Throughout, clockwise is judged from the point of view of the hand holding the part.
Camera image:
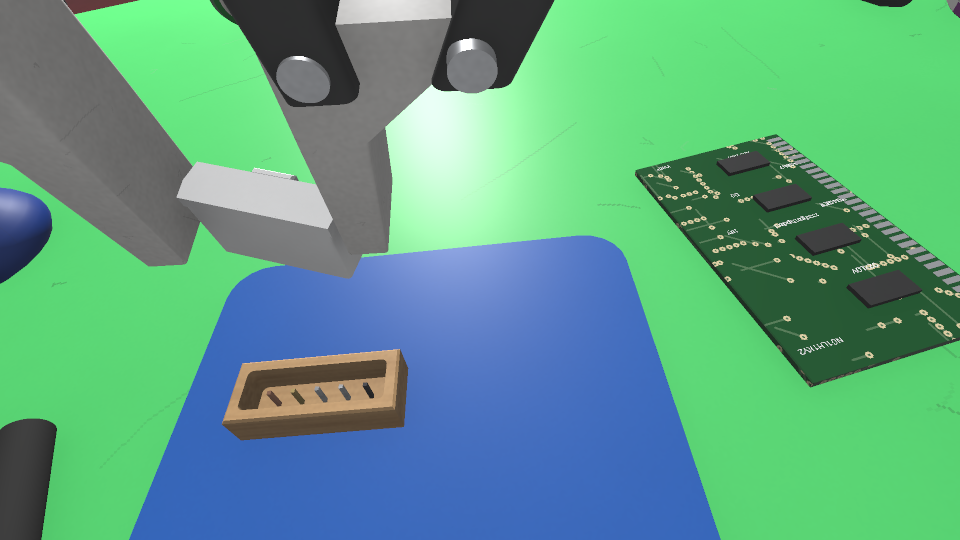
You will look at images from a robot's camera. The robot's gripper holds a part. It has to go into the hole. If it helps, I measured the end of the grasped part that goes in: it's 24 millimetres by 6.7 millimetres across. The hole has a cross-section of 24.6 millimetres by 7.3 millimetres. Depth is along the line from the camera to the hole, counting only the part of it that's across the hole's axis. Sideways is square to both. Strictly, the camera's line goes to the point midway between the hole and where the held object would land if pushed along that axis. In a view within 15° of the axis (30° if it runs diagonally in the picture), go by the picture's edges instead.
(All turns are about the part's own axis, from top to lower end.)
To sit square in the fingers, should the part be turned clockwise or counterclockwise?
Counterclockwise
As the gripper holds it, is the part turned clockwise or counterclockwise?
Clockwise
